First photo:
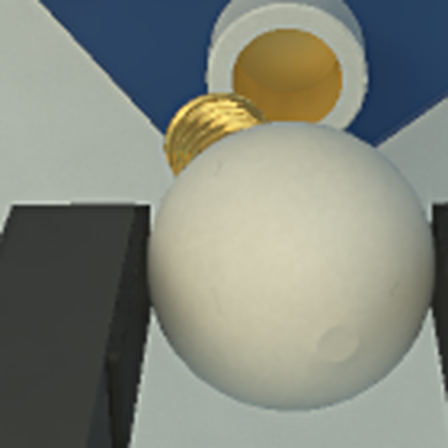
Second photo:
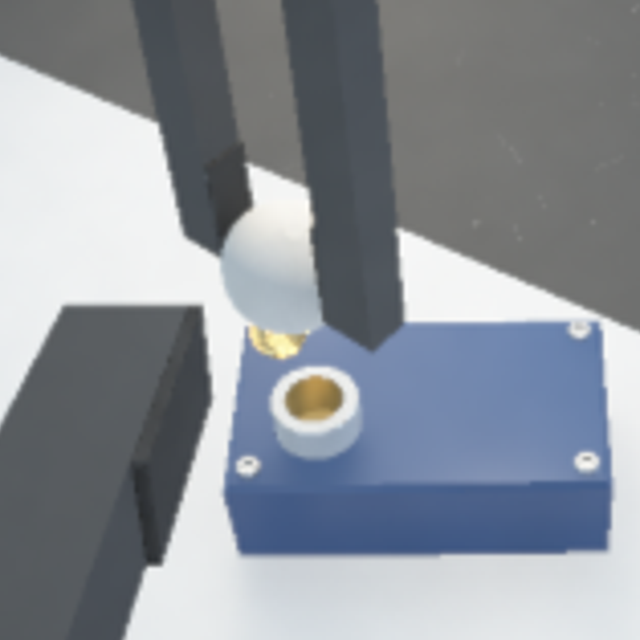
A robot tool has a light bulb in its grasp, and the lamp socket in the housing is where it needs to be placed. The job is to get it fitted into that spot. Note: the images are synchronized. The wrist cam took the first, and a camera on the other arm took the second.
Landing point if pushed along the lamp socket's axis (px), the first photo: [221, 83]
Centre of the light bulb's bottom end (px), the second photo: [278, 335]
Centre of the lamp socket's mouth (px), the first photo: [287, 80]

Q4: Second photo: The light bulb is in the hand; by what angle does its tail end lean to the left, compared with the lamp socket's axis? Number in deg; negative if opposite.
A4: -9

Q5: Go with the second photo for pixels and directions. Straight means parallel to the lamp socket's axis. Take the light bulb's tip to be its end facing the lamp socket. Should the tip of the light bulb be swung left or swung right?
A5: It should be swung right.
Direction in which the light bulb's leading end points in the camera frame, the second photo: [-0.18, 0.52, 0.83]

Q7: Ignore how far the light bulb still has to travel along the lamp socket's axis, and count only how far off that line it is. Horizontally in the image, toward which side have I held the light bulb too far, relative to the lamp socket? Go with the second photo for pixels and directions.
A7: The left.

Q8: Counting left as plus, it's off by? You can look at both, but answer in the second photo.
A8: 5.2 mm
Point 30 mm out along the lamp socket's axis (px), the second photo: [298, 304]
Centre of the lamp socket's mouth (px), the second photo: [314, 398]

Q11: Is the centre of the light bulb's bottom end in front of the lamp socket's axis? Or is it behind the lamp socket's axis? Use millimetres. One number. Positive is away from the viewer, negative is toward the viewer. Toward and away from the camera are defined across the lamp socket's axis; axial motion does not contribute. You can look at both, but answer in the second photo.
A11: +5.8

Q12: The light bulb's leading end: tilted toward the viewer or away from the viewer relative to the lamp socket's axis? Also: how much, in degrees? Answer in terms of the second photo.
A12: 15° away
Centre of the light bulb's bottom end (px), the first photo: [215, 139]
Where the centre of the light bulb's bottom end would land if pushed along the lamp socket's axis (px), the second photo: [286, 382]
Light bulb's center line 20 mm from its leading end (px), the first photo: [267, 226]
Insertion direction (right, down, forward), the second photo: [0.03, 0.70, 0.71]
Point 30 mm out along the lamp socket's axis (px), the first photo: [287, 195]

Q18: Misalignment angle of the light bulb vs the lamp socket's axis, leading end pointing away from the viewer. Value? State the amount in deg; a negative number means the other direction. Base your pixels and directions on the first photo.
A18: -1
